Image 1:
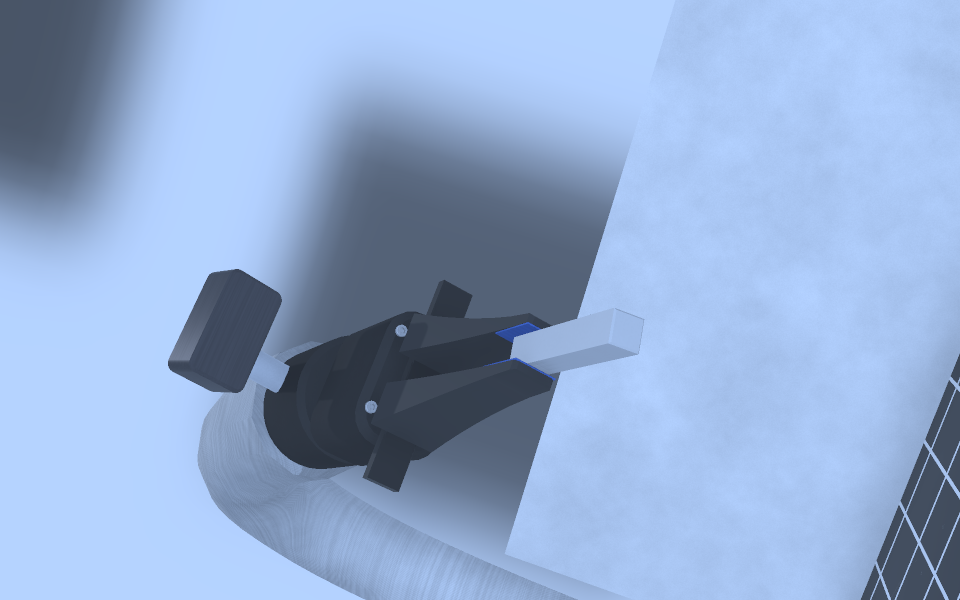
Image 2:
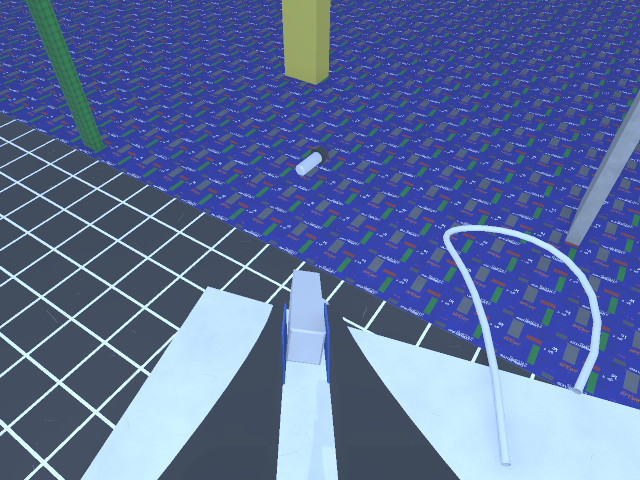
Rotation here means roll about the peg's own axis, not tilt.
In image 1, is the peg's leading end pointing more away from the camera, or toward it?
Toward
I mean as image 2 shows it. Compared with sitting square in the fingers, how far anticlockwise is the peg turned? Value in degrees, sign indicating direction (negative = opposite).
-9
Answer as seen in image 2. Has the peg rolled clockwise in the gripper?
Yes
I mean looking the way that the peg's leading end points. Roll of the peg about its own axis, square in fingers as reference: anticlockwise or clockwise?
Clockwise
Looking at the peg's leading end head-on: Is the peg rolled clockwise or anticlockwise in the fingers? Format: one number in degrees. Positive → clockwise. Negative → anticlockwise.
-9
